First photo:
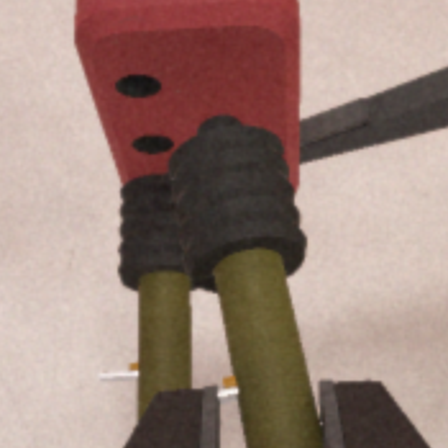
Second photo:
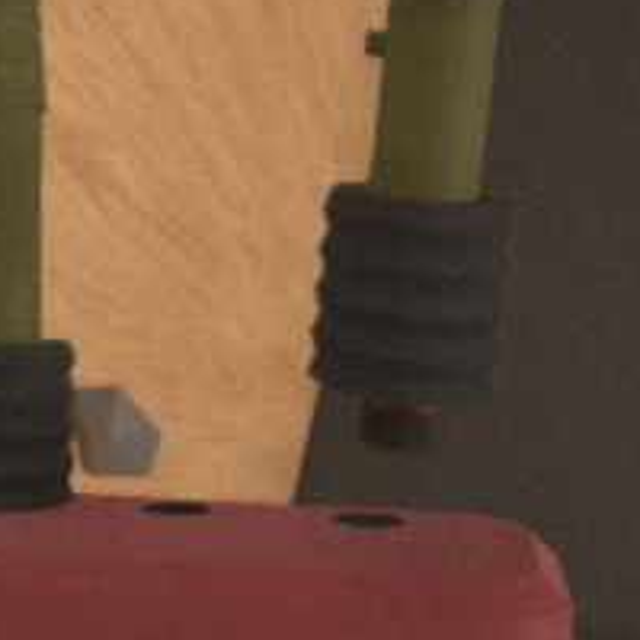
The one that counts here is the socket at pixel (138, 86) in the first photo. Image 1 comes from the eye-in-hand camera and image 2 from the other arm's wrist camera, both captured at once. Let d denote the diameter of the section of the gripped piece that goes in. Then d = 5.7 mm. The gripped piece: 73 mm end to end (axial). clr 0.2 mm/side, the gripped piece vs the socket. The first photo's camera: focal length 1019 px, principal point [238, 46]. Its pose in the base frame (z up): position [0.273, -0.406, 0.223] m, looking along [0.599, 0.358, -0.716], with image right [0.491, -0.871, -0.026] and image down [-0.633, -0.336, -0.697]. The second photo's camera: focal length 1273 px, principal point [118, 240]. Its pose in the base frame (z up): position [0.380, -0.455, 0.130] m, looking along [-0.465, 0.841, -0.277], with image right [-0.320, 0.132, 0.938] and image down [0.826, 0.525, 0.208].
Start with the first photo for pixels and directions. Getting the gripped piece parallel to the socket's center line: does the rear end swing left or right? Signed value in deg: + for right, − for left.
-8
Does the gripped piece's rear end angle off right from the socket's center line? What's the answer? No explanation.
Yes
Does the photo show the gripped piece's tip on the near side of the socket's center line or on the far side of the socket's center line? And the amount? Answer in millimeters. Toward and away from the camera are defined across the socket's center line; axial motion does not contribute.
Near side, 3.6 mm
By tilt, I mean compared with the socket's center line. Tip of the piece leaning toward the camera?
No
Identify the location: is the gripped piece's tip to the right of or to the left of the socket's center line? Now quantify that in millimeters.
Right, 10.2 mm
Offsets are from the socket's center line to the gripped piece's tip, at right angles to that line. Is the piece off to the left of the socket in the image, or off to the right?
It's off to the right.
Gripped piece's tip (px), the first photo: [219, 127]
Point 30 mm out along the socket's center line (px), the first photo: [134, 313]
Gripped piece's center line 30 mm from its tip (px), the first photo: [267, 359]
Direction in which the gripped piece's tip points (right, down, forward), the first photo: [-0.18, -0.76, 0.62]
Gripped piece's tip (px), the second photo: [395, 441]
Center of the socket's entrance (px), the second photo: [368, 519]
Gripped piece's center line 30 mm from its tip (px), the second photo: [438, 44]
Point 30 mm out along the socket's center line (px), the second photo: [369, 165]
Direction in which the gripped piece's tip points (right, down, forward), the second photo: [-0.07, 0.99, 0.15]
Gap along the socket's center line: 8.1 mm
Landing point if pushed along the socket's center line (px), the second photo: [394, 548]
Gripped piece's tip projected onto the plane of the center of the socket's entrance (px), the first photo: [217, 71]
